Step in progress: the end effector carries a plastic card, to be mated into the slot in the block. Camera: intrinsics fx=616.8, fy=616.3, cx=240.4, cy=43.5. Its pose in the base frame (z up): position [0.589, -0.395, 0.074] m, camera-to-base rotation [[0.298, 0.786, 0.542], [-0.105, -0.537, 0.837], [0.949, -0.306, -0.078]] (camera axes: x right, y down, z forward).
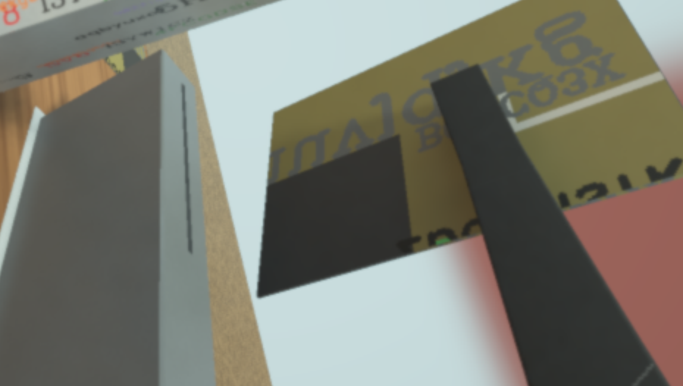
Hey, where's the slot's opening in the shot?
[186, 154]

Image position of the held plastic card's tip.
[266, 193]

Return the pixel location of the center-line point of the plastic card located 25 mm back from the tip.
[354, 159]

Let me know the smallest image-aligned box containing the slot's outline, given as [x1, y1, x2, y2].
[181, 83, 192, 252]

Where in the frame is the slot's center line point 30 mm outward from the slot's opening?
[300, 94]

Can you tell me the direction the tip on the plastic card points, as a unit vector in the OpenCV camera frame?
[-0.78, 0.42, 0.46]

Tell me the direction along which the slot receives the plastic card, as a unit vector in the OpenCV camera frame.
[-0.86, 0.48, 0.20]

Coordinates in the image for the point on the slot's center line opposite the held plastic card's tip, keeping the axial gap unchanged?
[217, 138]

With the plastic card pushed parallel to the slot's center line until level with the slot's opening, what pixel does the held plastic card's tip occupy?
[236, 208]

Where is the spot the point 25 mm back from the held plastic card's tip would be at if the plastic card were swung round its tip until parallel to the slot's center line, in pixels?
[357, 148]

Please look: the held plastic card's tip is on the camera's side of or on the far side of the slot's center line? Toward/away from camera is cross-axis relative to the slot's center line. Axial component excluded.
far side

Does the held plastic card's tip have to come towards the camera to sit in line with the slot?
yes

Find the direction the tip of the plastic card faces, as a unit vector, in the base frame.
[0.35, 0.24, -0.91]

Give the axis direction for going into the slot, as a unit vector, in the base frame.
[0.23, 0.00, -0.97]

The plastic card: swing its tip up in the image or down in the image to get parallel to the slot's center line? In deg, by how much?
4° down

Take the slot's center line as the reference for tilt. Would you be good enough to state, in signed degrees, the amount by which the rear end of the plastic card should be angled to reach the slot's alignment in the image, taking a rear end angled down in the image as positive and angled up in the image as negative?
-4°

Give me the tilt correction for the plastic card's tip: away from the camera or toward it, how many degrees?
Toward the camera, 16°

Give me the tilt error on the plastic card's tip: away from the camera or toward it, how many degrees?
Away from the camera, 16°

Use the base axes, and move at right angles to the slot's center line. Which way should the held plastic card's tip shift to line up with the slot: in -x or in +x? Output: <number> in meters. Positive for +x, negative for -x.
-0.0220

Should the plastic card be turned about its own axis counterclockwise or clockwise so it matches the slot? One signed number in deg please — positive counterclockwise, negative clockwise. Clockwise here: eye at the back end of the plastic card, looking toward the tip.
1

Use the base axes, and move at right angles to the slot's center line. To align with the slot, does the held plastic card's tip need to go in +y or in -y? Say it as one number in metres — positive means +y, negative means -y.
-0.0006
